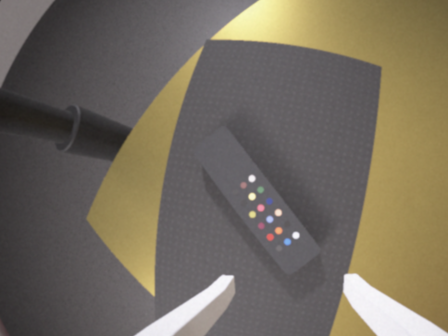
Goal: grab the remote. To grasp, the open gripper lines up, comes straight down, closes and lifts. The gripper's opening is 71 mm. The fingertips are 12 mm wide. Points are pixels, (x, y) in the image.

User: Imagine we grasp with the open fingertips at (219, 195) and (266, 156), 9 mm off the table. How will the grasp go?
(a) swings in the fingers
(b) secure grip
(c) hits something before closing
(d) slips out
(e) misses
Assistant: b
